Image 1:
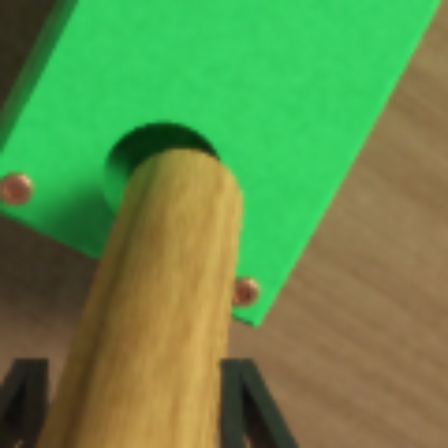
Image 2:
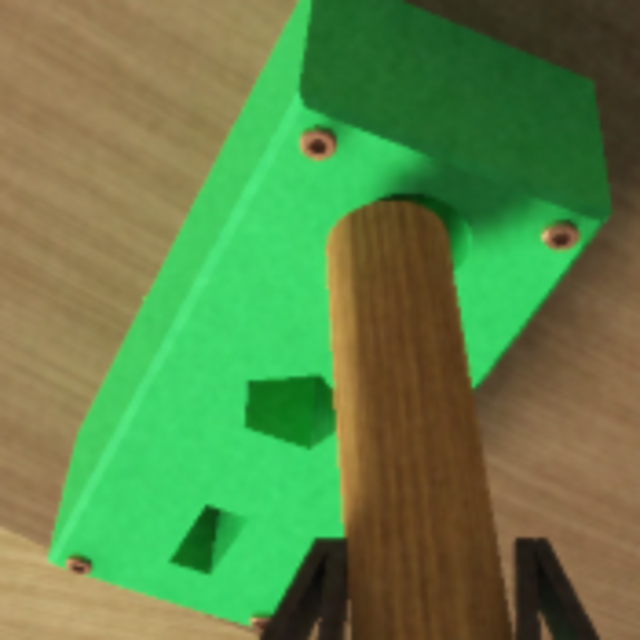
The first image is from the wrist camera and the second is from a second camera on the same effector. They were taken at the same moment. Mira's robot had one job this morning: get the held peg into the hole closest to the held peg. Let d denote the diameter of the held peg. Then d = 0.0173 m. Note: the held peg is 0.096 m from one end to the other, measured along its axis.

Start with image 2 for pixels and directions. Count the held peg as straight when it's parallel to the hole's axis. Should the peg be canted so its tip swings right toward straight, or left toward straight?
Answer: Right
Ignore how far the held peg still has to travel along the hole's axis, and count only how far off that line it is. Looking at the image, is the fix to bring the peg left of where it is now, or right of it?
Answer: The fix is to bring it right.
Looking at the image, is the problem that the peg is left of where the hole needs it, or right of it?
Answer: It's left of it.
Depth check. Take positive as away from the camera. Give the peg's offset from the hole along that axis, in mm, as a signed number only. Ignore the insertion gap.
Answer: -2
